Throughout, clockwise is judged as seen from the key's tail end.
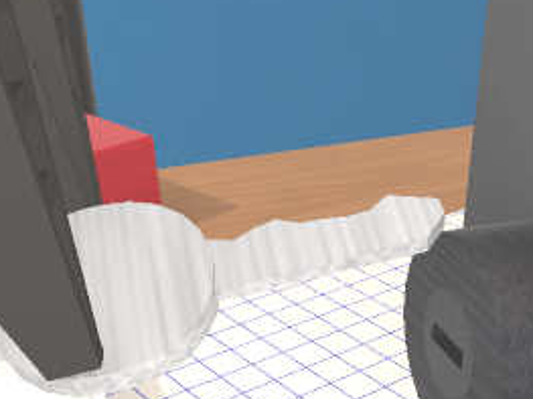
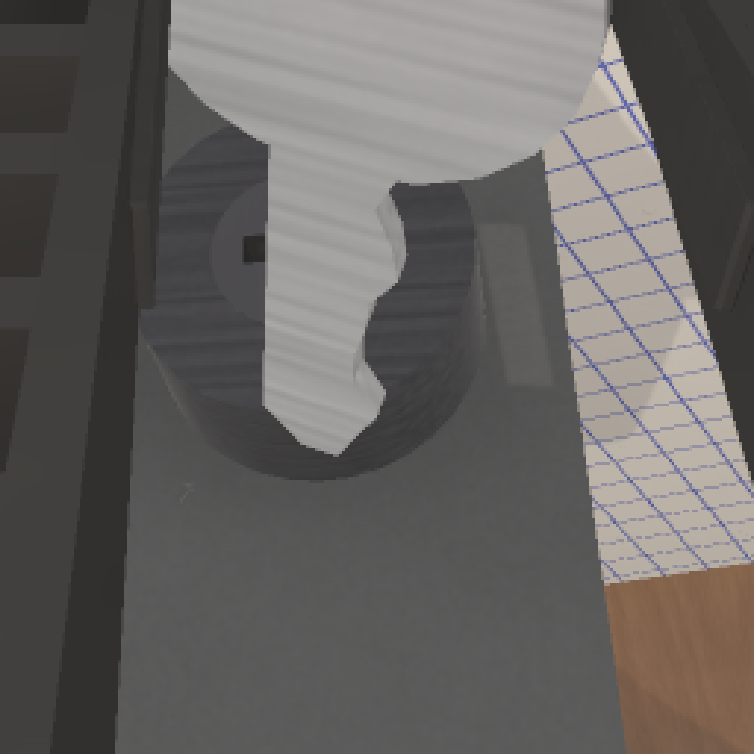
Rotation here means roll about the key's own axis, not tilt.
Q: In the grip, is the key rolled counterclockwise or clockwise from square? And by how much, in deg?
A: clockwise, 22.1°
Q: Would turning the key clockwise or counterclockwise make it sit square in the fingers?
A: counterclockwise
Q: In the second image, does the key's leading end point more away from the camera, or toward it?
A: away
